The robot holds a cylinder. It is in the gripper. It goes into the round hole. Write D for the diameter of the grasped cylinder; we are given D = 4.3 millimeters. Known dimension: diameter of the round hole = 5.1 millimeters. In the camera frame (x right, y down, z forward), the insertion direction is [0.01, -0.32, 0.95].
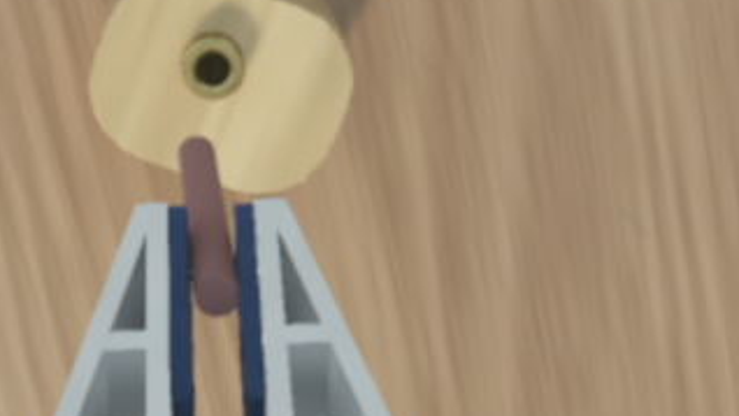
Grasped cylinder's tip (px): (196, 153)
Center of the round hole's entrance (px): (213, 70)
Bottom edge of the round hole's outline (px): (212, 87)
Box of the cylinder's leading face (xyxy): [177, 135, 215, 170]
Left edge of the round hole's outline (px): (194, 70)
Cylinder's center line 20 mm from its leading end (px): (207, 225)
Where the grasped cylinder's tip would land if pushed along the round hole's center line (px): (195, 61)
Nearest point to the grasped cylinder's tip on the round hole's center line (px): (218, 163)
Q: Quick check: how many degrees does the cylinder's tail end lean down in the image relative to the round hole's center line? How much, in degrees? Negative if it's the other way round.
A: +5
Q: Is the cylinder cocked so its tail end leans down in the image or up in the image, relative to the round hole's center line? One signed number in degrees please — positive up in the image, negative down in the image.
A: -5
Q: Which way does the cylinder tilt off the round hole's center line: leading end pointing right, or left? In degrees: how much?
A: 3° left
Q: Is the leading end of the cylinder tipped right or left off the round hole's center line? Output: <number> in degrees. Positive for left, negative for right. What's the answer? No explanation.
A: +3
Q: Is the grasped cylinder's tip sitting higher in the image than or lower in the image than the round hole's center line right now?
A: Higher
